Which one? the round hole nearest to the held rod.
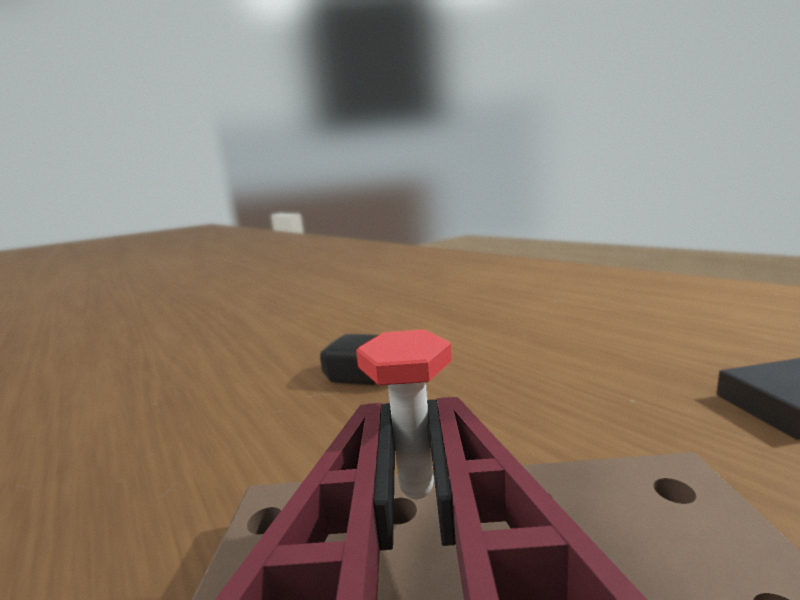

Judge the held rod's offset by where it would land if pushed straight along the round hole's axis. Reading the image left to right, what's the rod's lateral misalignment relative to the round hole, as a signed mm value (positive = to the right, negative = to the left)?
+4.8 mm
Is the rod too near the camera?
Yes
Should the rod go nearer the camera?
No
